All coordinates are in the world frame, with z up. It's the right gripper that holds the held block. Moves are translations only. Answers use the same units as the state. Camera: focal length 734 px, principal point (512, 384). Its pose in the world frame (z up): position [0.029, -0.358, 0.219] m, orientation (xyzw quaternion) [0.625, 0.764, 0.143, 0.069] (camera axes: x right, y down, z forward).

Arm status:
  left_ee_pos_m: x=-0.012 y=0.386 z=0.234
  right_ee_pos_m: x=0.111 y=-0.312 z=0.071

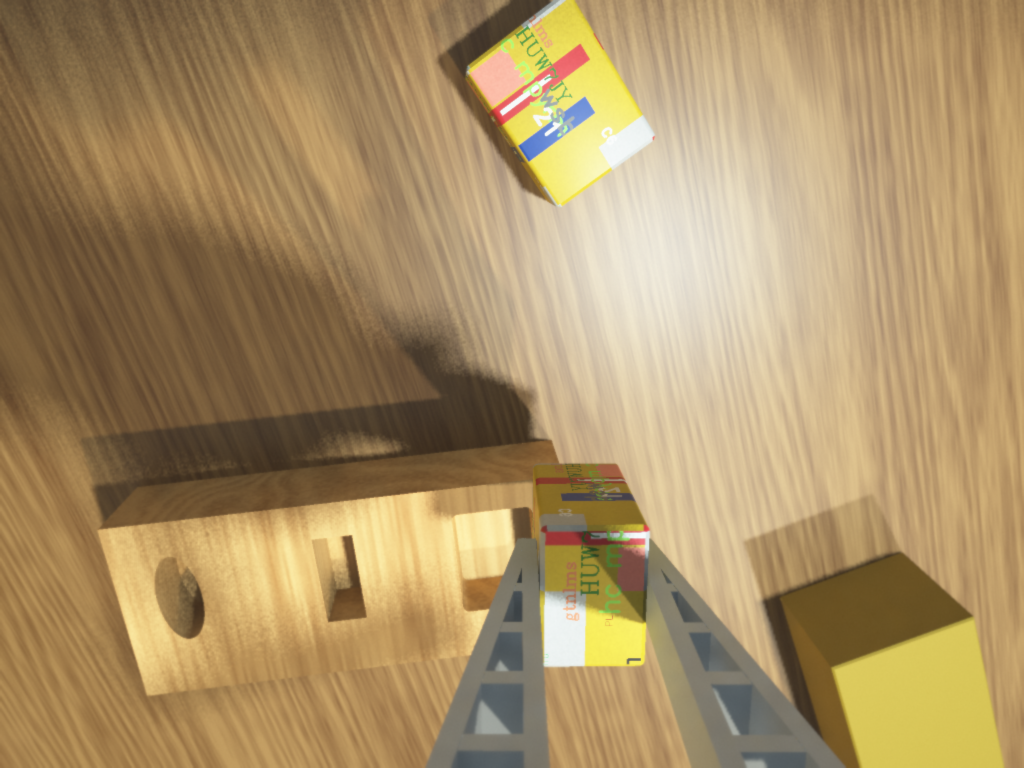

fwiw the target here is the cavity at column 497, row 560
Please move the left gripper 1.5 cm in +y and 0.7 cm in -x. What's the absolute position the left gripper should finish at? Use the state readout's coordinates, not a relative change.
x=-0.019 y=0.401 z=0.234

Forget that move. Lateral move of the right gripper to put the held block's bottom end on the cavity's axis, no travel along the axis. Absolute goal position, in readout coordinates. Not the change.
x=0.139 y=-0.326 z=0.071
